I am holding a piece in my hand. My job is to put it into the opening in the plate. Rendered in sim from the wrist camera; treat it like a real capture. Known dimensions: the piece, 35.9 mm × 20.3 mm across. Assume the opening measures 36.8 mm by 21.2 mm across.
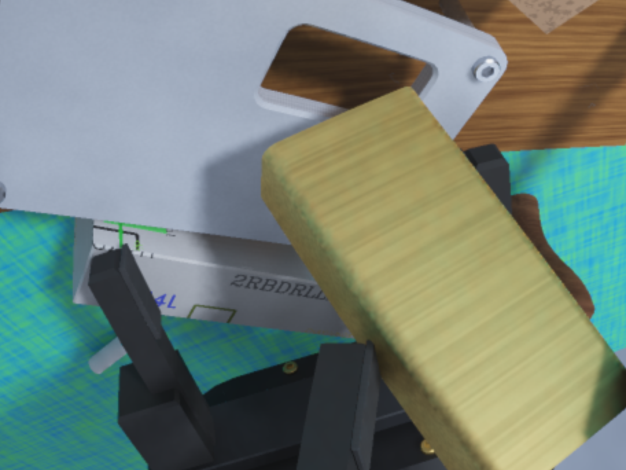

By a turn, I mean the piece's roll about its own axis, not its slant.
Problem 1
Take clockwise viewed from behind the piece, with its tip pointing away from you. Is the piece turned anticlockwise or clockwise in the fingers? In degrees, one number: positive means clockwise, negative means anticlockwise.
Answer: 23

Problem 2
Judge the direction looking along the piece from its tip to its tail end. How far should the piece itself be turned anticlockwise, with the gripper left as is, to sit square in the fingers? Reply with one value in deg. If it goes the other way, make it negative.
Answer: -23

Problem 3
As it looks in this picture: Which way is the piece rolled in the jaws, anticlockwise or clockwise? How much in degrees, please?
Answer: 23° clockwise

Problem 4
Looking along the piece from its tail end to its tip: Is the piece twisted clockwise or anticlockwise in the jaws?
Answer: Clockwise

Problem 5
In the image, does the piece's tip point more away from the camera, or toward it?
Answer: Away
